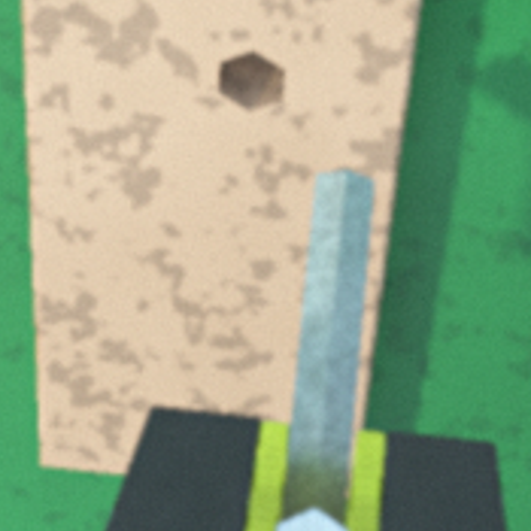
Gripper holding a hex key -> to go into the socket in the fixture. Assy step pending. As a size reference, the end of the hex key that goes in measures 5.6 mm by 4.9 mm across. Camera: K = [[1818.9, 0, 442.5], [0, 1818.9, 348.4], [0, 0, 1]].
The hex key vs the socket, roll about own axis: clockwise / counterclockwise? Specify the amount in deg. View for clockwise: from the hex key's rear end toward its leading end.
0 degrees
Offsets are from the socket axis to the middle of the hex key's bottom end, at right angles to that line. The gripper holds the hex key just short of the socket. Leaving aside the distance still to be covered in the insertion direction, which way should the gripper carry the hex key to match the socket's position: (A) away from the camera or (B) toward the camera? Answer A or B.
B
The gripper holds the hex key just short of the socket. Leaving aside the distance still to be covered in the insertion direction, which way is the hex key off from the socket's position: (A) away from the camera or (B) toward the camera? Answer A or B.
A
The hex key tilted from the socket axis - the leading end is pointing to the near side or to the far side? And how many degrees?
25 degrees to the near side
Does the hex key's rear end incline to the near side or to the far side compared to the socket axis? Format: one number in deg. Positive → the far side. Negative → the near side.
25
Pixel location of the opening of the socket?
(251, 81)
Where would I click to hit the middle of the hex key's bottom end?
(345, 181)
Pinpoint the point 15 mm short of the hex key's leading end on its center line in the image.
(329, 349)
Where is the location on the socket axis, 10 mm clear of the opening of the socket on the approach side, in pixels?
(238, 152)
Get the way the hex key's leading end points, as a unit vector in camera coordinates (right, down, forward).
[0.07, -0.93, 0.37]
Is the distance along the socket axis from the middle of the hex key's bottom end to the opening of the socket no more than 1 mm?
no
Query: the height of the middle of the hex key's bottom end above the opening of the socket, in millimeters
9.5
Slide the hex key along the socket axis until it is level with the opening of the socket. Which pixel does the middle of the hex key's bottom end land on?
(352, 114)
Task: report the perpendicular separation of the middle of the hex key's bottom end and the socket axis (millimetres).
9.2
